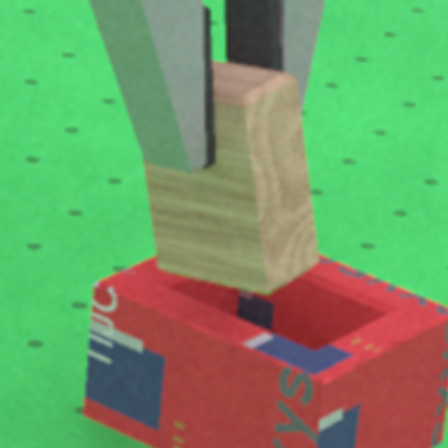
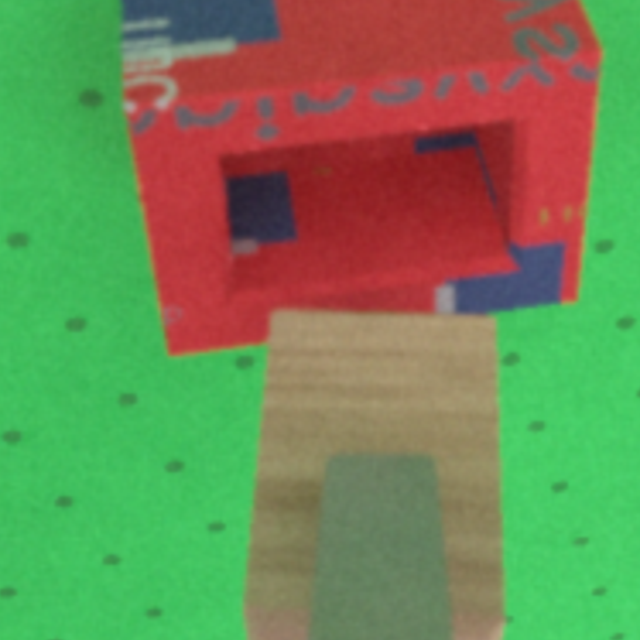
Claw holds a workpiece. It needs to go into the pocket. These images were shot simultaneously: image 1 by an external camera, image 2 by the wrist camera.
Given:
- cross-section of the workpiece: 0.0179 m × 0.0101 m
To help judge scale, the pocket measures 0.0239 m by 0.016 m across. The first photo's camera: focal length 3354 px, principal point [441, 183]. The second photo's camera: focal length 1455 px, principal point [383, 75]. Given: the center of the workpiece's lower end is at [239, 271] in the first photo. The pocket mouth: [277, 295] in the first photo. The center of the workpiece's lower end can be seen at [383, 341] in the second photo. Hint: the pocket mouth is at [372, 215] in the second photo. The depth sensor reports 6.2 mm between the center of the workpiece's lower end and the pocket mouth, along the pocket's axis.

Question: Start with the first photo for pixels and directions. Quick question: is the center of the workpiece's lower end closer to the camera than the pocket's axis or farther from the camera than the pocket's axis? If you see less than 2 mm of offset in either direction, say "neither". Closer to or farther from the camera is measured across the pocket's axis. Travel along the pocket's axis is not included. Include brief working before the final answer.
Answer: The first photo: leading end at [239, 271], pocket at [277, 295]
The second photo: leading end at [383, 341], pocket at [372, 215]
Let g be the gap along the axis, d the offset away from the first photo's camera, and s the offset to the right in the first photo
s ≈ -5.2 mm
In the first photo it looks 2.6 mm out along the axis: 0.9 g + 0.44 d = 2.6
In the second photo it looks 10.3 mm out along the axis: 0.71 g - 0.62 d - 0.33 s = 10.3
Solving: g = 6.2 mm, d = -6.8 mm
=> closer
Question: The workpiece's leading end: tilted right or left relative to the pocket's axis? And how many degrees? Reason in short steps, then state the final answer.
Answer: Leading end at [239, 271]
20 mm back along its center line: [219, 123]
If it were straight, that would be at [253, 124]
The difference has a component of 34.2 px left
At about 8.15 px/mm, that's 34.2 / 8.15 = 4.2 mm
Its back end leans asin(4.2 / 20) = 12° that way, so its leading end points right
=> right, 12°
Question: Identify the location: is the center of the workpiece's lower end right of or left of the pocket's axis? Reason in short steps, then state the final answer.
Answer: Leading end at [239, 271], pocket at [277, 295]
Gap along the axis ≈ 6.2 mm
Pushed straight in, it lands at [234, 315]
Its miss has a component of 40.7 px left
Scale that way ≈ 7.88 px/mm
Offset = 40.7 / 7.88 = 5.2 mm
=> left
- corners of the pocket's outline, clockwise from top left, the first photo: [165, 283], [243, 247], [389, 308], [313, 346]
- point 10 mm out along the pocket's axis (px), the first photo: [285, 225]
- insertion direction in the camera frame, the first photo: [-0.11, 0.91, 0.40]
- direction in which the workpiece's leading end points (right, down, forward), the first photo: [0.10, 0.92, 0.38]
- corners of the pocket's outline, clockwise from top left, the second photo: [219, 162], [518, 125], [511, 264], [236, 300]
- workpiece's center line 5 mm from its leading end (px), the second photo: [381, 393]
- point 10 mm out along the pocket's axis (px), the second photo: [392, 306]
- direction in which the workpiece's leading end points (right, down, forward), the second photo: [0.03, -0.71, 0.70]
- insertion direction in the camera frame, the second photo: [-0.16, -0.63, 0.76]
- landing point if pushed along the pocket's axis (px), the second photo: [372, 286]
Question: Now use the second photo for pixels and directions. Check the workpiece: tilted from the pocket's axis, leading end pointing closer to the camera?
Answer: yes
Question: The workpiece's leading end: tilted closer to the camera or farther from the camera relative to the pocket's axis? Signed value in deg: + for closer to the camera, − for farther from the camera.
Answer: 5
